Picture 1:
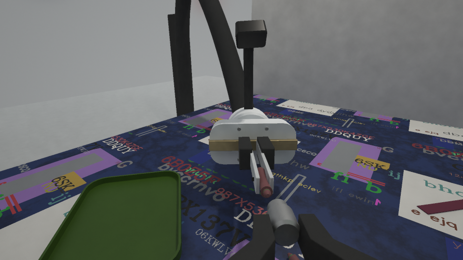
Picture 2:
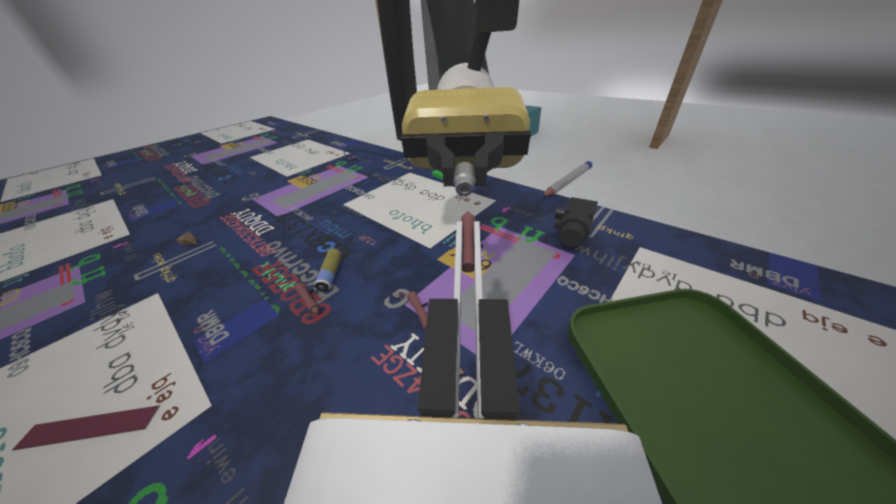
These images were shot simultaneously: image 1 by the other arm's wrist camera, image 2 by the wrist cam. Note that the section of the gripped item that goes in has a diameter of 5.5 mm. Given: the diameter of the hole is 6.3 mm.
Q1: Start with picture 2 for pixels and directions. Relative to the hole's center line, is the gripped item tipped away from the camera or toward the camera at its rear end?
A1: Away
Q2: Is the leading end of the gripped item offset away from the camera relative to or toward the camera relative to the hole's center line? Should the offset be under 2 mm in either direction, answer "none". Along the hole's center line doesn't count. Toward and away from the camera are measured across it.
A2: Away
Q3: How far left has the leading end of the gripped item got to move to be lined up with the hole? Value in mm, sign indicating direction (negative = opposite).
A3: 2.5
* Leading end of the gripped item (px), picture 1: (267, 195)
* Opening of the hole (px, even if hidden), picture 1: (277, 207)
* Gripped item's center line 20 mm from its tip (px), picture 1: (263, 183)
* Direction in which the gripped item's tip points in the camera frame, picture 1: [-0.01, 0.18, -0.98]
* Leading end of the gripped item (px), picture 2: (467, 212)
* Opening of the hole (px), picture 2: (464, 189)
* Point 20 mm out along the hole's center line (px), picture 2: (464, 207)
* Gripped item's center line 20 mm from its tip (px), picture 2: (468, 235)
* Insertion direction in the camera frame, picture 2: [0.05, -0.74, 0.67]
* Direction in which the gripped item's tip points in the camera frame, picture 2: [0.04, -0.77, 0.64]
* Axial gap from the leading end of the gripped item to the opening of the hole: 20.9 mm
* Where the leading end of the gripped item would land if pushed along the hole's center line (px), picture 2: (467, 193)
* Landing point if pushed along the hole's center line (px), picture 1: (272, 213)
